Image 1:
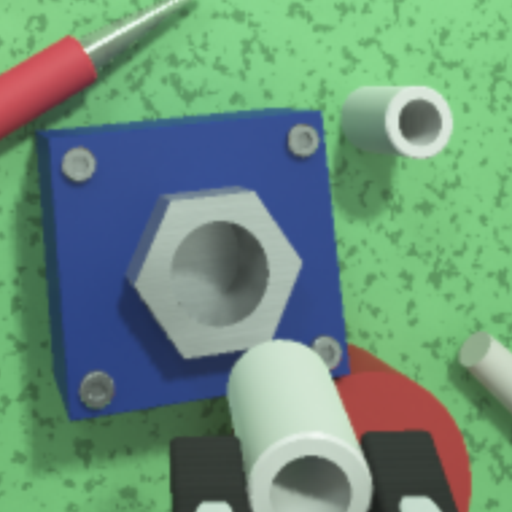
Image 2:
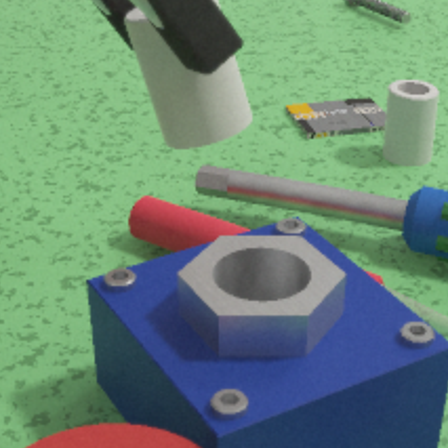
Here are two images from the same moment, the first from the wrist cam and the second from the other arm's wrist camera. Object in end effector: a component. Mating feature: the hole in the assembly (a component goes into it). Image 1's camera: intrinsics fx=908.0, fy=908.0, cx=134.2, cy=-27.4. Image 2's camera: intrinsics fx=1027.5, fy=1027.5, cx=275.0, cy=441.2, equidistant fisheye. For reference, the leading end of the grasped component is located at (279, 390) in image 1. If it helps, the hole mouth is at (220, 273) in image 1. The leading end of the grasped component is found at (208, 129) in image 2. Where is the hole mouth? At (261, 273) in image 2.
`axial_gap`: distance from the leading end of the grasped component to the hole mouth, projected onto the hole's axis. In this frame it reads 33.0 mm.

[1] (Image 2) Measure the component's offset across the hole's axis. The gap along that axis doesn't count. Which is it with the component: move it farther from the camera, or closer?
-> Move it farther from the camera, 4.0 mm.
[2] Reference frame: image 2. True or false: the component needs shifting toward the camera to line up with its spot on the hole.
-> False
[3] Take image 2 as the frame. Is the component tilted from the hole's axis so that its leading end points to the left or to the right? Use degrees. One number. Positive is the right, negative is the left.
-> 16
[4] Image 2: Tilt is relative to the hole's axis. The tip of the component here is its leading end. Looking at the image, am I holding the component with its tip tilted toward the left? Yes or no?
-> No
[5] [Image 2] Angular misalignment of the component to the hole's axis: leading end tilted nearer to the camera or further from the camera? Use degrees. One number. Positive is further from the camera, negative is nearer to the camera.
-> -5
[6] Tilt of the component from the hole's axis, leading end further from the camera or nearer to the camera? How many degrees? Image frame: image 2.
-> Nearer, 5°
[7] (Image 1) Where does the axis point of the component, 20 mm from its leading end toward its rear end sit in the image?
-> (304, 474)
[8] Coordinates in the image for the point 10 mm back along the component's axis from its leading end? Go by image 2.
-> (192, 77)
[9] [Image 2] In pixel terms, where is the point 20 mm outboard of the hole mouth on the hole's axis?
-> (263, 183)
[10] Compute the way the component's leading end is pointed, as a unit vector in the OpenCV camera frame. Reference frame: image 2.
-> [0.25, 0.76, 0.60]
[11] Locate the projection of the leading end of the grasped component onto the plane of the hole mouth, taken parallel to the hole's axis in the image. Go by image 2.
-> (210, 284)
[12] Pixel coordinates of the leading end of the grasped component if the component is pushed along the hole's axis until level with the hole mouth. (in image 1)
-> (218, 332)
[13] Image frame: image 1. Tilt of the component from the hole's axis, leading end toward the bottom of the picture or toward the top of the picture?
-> Up
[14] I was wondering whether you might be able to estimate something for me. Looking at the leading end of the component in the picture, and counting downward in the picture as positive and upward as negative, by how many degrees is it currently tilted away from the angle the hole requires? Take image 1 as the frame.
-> -12°
